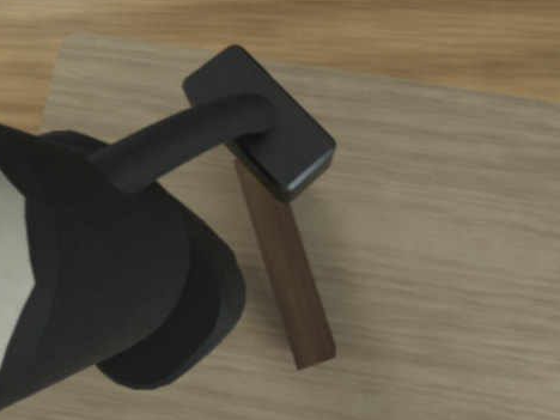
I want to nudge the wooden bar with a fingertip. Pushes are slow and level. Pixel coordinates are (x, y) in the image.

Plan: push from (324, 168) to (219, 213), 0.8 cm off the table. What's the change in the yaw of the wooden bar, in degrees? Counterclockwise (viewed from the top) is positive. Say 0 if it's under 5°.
42
